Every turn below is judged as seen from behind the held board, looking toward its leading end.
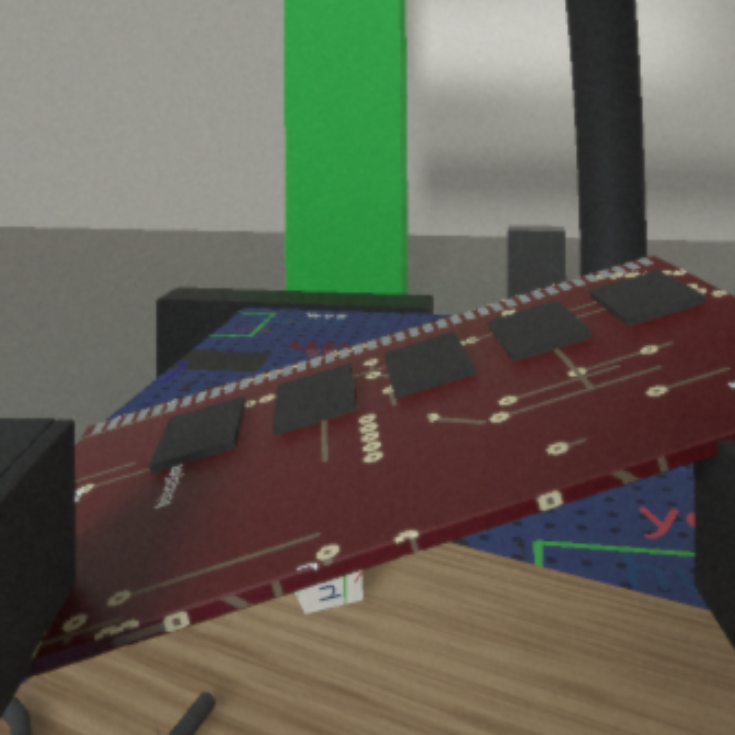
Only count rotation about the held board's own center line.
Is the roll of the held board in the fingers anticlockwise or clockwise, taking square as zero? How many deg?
Anticlockwise, 15°
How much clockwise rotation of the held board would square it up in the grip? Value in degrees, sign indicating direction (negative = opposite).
15
